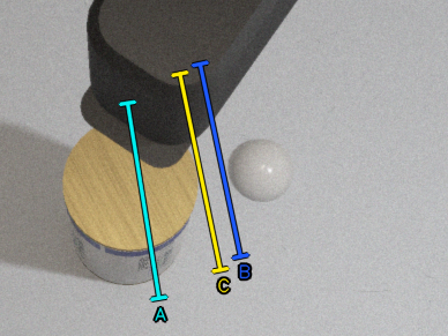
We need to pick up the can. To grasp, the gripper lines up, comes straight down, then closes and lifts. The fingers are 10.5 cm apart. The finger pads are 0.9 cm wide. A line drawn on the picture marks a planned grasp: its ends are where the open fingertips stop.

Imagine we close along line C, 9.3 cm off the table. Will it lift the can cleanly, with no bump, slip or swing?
No.
